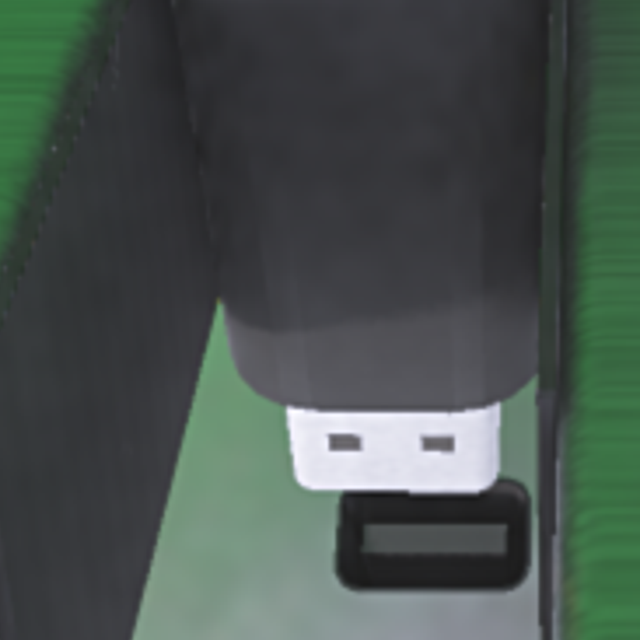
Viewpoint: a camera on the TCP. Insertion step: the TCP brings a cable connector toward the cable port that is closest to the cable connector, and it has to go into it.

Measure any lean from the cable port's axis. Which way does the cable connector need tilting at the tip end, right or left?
Right
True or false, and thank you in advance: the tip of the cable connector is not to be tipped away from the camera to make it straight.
False
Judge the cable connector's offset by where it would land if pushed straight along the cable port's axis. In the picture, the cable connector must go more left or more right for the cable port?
More right
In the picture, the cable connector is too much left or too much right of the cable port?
Too much left
